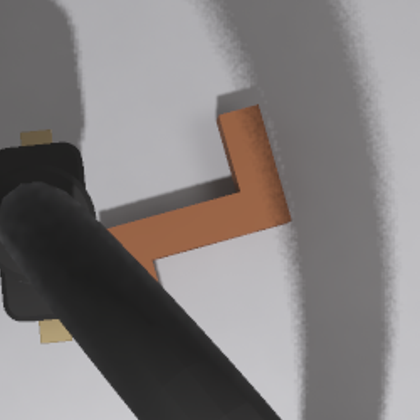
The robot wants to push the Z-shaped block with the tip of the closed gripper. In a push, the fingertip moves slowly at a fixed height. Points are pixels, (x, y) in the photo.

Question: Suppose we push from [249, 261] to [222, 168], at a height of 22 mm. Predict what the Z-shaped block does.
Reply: It slides, and turns counterclockwise by about 35° (seen from above).
